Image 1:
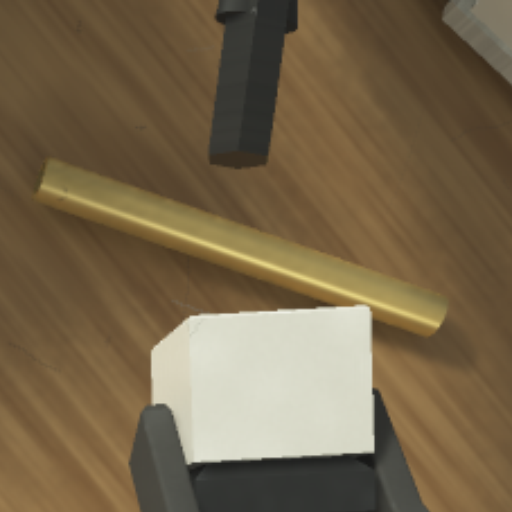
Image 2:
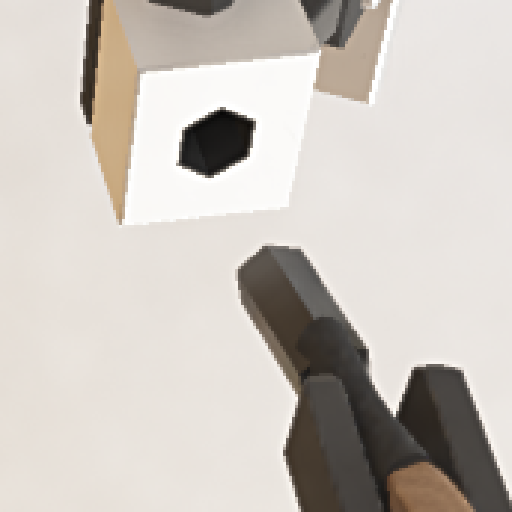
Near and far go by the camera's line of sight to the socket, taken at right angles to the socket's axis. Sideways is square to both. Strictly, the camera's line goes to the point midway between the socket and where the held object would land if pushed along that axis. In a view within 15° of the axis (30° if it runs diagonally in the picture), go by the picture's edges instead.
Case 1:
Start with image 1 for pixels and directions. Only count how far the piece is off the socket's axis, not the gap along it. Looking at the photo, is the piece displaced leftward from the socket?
Yes
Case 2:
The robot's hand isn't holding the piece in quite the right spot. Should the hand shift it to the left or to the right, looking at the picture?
It should shift it to the right.
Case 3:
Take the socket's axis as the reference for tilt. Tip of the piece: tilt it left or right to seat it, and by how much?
Right by 10°
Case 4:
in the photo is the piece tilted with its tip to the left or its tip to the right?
left
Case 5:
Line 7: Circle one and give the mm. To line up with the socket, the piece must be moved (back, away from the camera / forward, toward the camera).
Back, away from the camera, 1.4 mm
